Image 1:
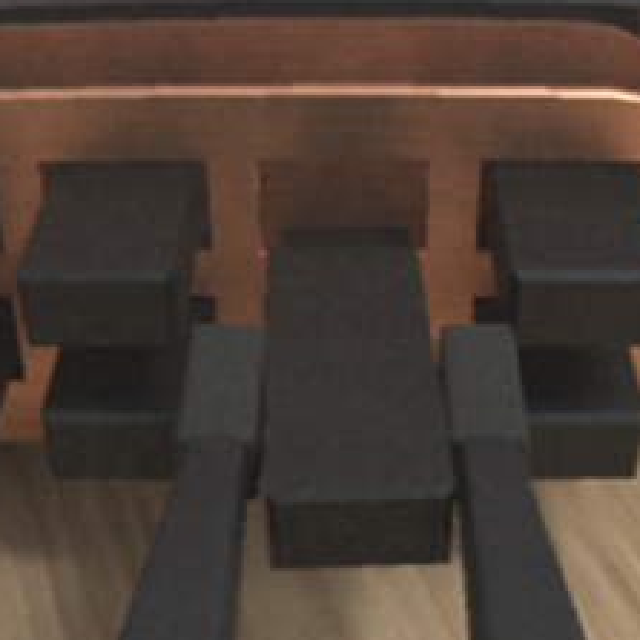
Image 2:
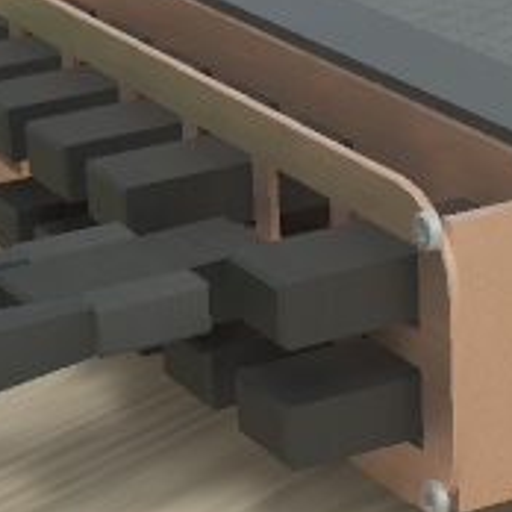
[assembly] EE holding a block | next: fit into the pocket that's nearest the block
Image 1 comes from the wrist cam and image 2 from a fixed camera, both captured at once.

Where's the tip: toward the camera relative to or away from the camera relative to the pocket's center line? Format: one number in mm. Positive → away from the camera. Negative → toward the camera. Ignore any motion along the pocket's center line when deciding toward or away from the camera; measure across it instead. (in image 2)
2.3

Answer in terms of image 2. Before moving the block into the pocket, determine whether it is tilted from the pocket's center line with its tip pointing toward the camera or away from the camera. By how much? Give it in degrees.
Away, 3°

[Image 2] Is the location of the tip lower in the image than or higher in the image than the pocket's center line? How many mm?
Lower, 4.9 mm

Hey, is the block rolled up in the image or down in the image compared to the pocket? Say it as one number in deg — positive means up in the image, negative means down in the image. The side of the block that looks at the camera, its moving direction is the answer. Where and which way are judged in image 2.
0
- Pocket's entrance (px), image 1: [343, 208]
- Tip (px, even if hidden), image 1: [341, 280]
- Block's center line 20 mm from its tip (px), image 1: [348, 373]
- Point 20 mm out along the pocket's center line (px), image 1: [342, 291]
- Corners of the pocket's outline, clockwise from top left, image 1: [256, 158], [431, 158], [427, 256], [260, 256]
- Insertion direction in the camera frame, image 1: [0.00, -0.57, 0.82]
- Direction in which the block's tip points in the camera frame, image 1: [-0.05, -0.57, 0.82]
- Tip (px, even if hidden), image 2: [255, 259]
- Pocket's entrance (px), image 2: [300, 221]
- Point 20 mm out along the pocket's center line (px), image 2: [200, 244]
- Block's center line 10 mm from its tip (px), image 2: [206, 272]
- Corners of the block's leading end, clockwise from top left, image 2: [229, 221], [278, 248], [281, 299], [232, 271]
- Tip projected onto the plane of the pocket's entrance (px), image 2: [300, 249]
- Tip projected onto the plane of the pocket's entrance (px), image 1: [341, 242]

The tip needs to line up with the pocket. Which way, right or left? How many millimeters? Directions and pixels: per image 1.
Right, 0.2 mm

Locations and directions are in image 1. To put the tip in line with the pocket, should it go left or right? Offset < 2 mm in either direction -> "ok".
ok
